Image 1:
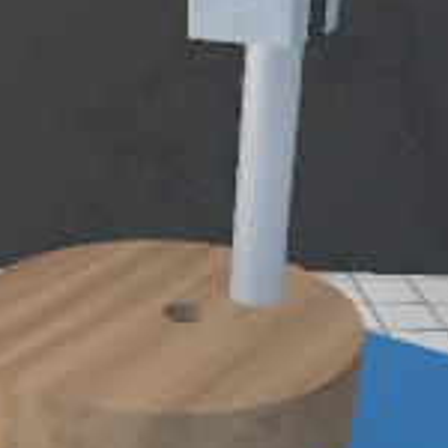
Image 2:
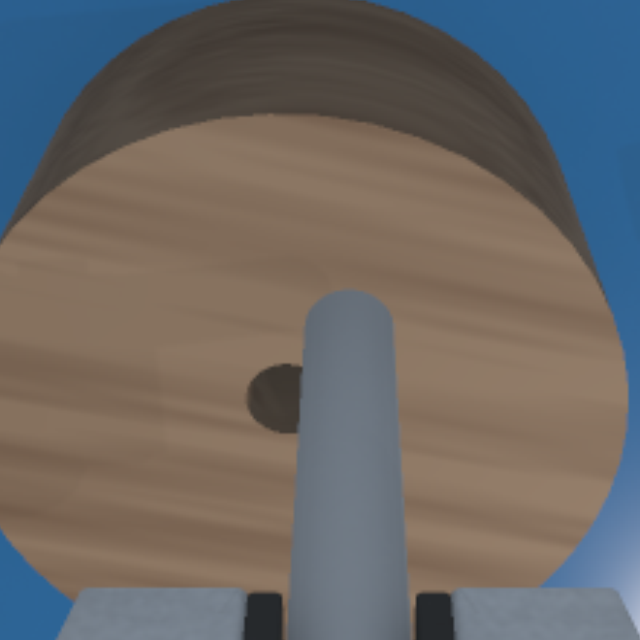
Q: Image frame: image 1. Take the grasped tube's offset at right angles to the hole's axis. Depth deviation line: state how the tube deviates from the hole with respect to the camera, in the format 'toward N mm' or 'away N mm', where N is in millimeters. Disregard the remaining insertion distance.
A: toward 9.0 mm

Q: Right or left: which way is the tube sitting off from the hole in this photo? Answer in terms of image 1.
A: right

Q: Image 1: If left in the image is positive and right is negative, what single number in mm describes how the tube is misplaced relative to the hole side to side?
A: -10.3 mm

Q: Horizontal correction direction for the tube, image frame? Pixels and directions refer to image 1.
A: left
